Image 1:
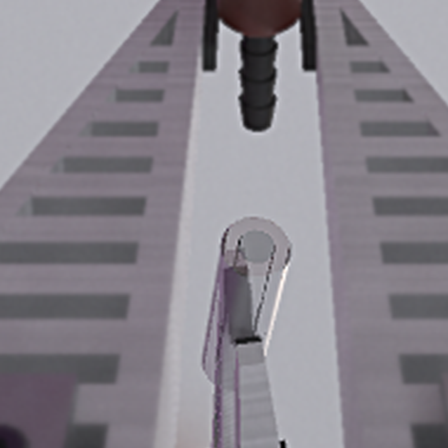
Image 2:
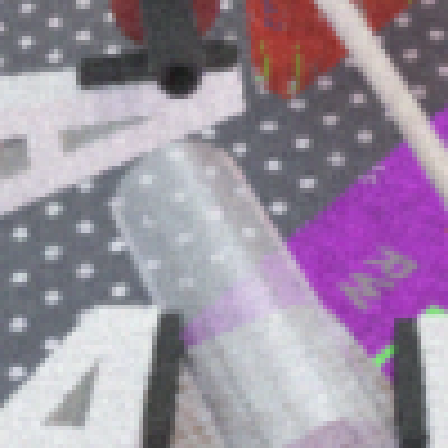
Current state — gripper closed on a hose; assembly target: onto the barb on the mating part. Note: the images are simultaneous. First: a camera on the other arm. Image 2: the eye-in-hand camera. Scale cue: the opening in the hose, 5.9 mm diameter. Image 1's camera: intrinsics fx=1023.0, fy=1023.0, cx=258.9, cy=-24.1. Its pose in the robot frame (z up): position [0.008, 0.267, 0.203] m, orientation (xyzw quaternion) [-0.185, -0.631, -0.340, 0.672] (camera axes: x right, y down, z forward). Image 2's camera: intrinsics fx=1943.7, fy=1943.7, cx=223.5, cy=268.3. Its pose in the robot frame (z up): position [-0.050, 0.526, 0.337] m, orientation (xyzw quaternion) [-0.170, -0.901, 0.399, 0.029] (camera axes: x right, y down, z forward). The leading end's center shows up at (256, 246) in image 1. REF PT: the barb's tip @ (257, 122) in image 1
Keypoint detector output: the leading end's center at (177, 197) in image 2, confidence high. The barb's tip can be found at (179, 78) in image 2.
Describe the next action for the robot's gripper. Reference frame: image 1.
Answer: Swing the hose's rear end 6° right and 11° closer to the camera, pivoting on its leading end. Move the hose 2 mm farther from the camera. Then push it straight on.
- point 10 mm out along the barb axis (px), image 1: (256, 173)
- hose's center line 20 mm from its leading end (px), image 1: (242, 311)
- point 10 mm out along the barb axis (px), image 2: (187, 124)
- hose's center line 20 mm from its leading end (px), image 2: (252, 334)
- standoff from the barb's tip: 23 mm
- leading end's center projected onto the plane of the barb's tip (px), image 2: (159, 79)
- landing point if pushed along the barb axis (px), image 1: (258, 130)

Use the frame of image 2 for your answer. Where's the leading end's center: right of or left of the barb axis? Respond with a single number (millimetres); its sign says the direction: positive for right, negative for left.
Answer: -2
